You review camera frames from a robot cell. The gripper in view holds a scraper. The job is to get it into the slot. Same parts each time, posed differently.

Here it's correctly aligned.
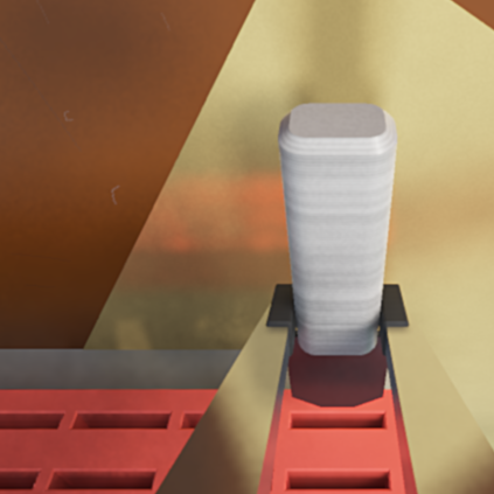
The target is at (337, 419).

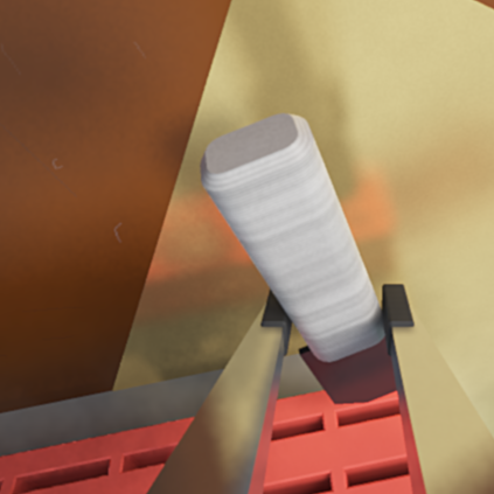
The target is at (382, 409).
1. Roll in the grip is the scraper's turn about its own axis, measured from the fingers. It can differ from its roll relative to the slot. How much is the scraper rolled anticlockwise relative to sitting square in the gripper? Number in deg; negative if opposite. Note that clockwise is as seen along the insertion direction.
+15.1

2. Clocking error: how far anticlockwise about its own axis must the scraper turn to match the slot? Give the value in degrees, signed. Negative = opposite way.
-6.0
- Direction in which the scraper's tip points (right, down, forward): [0.27, 0.67, 0.69]
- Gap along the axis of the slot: 9.7 mm

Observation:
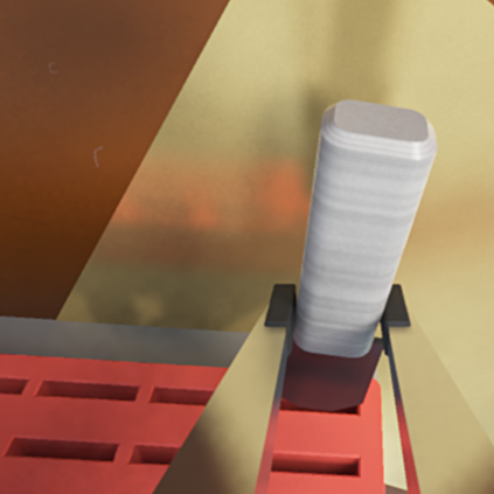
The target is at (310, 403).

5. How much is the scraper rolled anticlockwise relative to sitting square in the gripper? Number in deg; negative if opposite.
-3.9

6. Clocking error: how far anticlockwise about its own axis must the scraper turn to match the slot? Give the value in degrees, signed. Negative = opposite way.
+2.0
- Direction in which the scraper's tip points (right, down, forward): [-0.14, 0.74, 0.66]
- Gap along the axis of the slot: 2.6 mm

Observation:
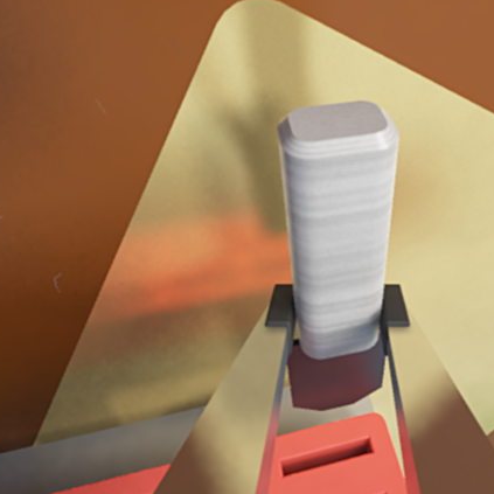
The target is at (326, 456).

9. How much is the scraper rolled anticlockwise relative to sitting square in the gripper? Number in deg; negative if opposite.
+13.0

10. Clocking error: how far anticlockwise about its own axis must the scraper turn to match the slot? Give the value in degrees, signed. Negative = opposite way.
+1.2
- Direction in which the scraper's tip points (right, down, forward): [0.00, 0.73, 0.68]
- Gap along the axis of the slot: 22.1 mm
